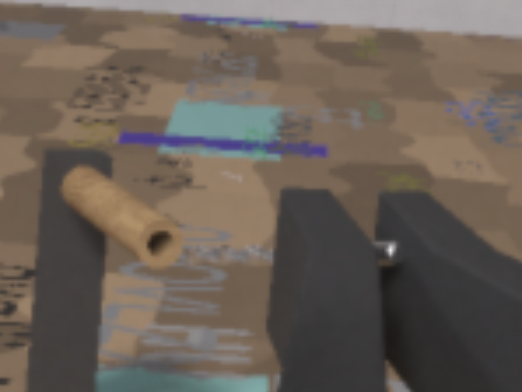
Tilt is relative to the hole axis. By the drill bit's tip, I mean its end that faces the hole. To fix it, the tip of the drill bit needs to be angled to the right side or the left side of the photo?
It needs to be angled to the right side.
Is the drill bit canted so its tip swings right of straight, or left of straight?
Left
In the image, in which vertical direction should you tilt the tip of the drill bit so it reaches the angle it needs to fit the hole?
Up
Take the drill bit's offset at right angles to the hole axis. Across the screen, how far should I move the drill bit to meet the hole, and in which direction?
4 mm to the left
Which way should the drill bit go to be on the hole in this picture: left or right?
left
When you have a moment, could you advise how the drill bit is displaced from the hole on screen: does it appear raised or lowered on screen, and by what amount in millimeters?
Lowered, 1 mm
